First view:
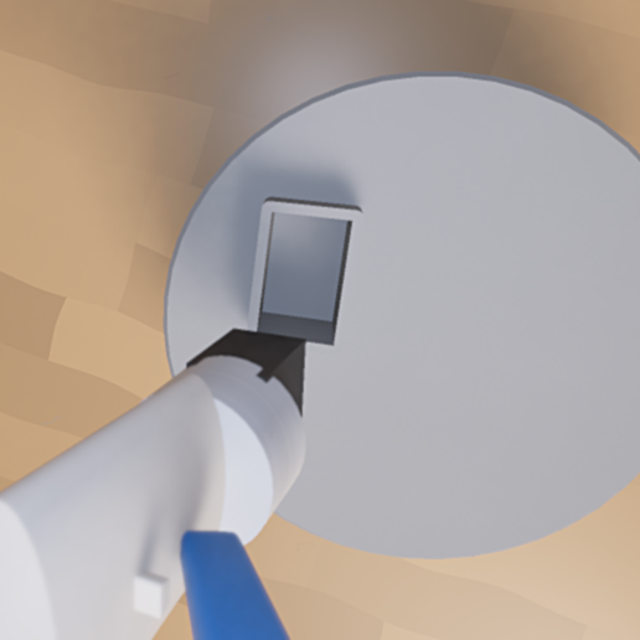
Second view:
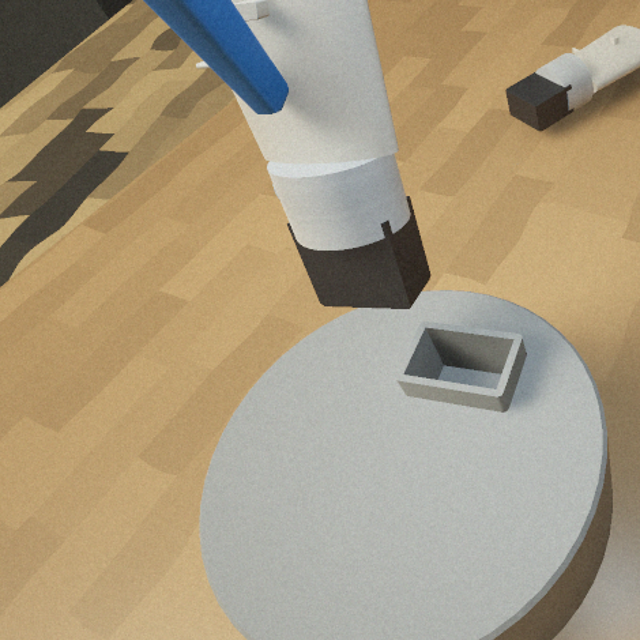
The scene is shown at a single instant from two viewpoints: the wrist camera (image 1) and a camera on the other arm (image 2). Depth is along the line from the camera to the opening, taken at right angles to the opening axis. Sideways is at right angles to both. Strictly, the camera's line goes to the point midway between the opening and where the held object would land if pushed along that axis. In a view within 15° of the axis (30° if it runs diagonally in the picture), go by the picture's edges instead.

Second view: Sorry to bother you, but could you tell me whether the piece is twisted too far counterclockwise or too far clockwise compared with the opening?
Counterclockwise
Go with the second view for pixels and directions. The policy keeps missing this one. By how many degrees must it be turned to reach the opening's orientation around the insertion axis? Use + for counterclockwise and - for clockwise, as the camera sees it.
-4.6°
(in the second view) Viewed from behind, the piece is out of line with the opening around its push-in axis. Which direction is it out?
Counterclockwise
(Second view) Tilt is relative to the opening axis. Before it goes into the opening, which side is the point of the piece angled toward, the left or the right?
It's angled toward the left.
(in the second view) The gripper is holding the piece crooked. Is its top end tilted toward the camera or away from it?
away
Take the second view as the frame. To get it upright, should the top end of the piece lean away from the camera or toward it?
toward
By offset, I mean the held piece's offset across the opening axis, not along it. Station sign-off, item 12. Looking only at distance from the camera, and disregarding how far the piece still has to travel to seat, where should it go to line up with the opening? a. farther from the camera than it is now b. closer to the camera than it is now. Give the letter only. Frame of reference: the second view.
b
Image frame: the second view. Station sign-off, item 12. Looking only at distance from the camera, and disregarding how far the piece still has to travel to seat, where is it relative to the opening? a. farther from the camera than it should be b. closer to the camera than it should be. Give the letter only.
a
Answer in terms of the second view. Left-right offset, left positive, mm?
10.0 mm
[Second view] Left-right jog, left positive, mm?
-10.0 mm
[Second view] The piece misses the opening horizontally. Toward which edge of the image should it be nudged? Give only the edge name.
right
